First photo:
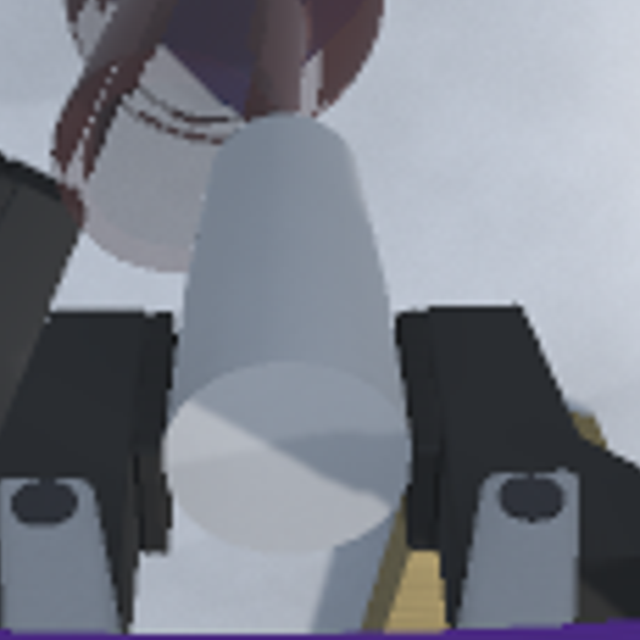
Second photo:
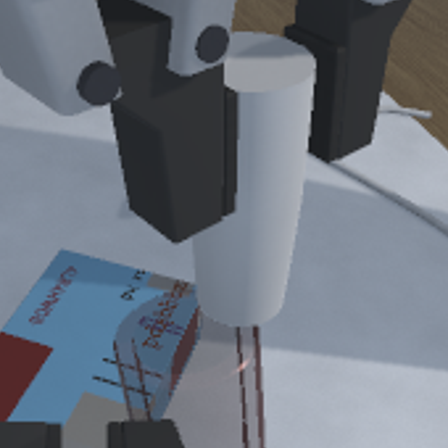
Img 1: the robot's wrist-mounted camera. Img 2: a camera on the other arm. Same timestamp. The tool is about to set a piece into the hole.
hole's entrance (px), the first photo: (170, 166)
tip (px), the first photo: (284, 181)
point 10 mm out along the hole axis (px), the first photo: (158, 205)
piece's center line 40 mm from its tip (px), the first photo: (287, 426)
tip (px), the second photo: (240, 296)
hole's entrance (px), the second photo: (185, 335)
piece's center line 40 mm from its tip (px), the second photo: (247, 88)
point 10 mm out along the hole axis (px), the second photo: (179, 289)
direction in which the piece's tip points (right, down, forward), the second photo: [0.09, 0.76, 0.64]
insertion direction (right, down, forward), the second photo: [0.19, 0.79, 0.59]
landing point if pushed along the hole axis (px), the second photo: (240, 304)
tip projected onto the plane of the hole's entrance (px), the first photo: (285, 173)

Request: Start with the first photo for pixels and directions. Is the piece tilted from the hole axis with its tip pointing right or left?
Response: left

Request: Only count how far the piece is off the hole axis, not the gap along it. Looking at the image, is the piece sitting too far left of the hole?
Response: No

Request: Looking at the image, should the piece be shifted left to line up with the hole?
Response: Yes

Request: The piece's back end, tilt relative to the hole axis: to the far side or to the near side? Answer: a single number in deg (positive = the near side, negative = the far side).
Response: -5

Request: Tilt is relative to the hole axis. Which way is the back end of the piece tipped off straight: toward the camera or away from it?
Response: The back end is tipped away from the camera.
